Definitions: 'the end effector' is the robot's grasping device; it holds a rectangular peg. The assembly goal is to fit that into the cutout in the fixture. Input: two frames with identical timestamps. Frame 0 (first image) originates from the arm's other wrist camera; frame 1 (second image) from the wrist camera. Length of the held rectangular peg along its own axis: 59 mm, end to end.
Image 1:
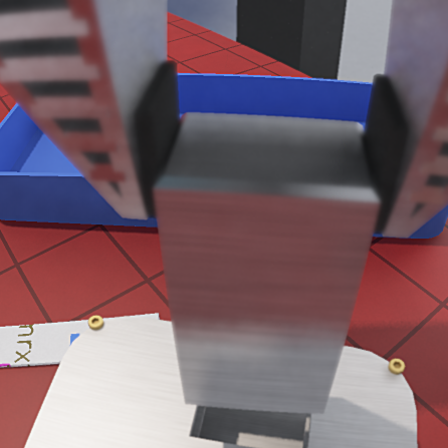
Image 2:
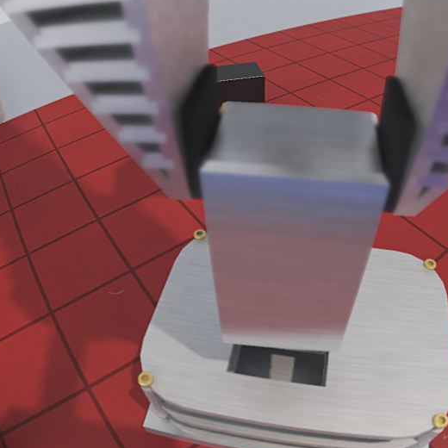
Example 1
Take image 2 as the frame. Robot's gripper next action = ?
Roll the rectangular peg 5 degrees clockwise, as seen from its top. Then slide it straight in.
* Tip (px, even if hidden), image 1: (257, 373)
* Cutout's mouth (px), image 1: (253, 410)
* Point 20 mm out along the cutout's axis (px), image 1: (257, 371)
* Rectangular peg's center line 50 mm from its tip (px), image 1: (267, 193)
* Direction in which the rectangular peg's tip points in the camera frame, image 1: [-0.01, 0.76, 0.65]
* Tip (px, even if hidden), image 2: (283, 316)
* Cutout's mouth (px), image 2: (280, 350)
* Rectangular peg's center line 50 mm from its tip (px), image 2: (294, 172)
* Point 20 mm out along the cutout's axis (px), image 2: (283, 315)
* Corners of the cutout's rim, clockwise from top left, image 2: (240, 315), (331, 328), (325, 387), (225, 371)
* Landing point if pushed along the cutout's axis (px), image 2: (280, 350)
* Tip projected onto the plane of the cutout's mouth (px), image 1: (253, 410)

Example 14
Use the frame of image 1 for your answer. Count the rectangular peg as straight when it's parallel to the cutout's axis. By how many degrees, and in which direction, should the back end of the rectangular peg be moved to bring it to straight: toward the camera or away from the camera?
2°, toward the camera
